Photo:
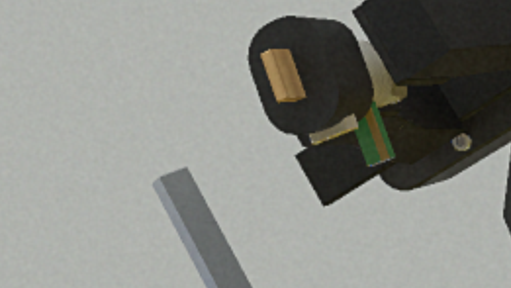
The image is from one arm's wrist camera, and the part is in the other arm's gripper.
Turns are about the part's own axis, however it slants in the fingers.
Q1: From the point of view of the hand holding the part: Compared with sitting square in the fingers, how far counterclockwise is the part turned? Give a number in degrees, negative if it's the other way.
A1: 11
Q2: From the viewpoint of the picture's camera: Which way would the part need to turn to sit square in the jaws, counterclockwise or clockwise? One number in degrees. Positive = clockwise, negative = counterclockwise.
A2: -11
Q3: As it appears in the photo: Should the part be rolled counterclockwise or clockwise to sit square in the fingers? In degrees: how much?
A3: 11 degrees counterclockwise
